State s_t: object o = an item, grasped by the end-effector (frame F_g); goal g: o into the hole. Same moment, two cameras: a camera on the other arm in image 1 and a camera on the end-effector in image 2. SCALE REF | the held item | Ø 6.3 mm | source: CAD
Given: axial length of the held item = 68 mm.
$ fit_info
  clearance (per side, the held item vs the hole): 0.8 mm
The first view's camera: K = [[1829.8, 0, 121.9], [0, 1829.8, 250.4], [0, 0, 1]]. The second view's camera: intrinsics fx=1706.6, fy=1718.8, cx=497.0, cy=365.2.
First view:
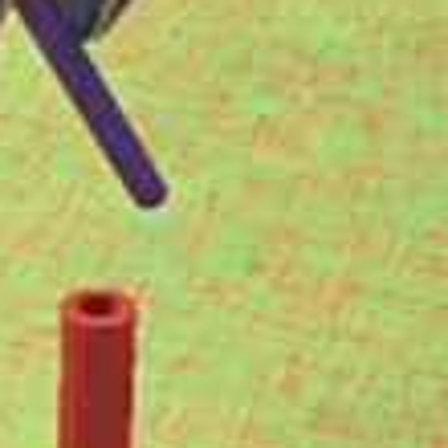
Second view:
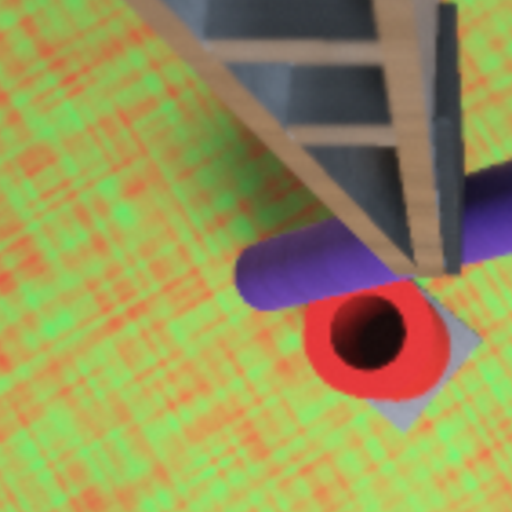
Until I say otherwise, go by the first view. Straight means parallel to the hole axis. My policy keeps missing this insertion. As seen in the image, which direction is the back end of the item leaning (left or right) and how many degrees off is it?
Left, 23 degrees
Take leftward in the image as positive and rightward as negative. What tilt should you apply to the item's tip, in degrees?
23°
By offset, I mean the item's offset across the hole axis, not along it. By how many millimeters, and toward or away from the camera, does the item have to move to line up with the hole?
1 mm toward the camera.
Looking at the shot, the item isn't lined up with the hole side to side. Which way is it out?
Right
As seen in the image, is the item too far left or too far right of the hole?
Too far right
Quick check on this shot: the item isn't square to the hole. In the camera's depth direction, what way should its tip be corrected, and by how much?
Toward the camera, 24°
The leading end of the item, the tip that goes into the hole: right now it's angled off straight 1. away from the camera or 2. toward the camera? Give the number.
1
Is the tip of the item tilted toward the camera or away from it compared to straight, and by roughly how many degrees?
Away from the camera, 24°
